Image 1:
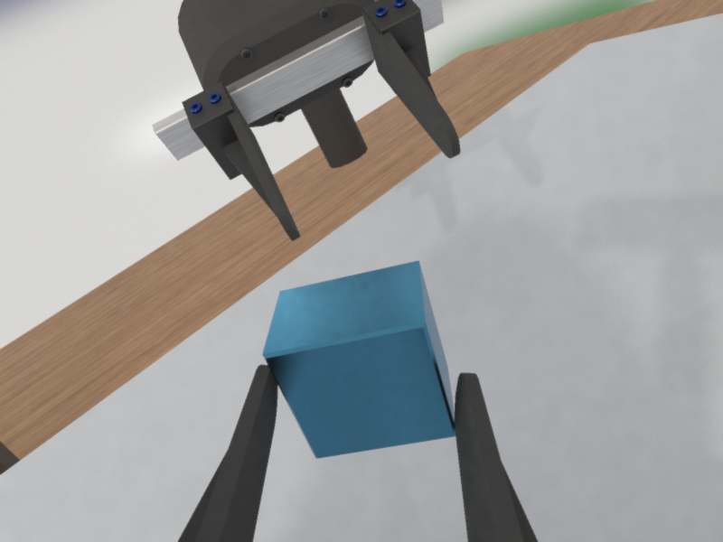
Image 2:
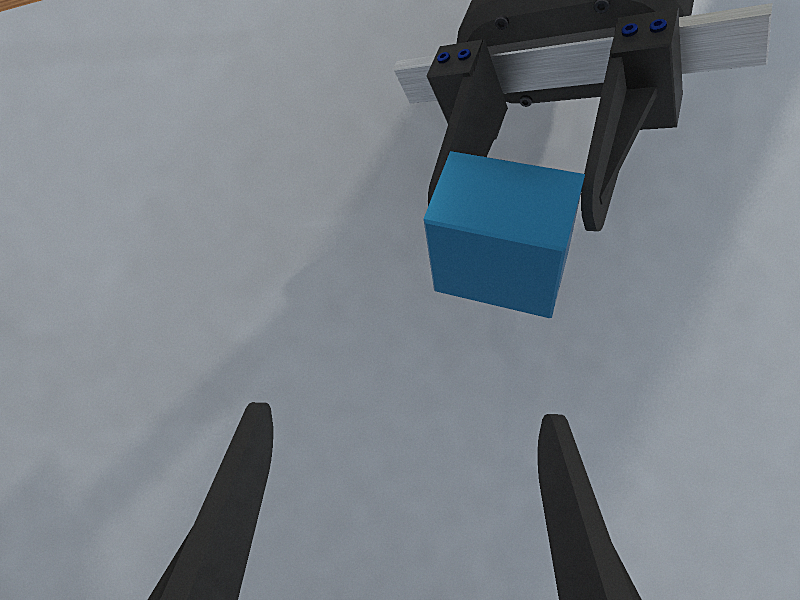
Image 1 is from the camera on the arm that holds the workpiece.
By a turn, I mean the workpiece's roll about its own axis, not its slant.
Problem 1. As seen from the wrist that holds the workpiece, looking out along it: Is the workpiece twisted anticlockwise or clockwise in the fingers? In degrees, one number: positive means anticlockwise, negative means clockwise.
17
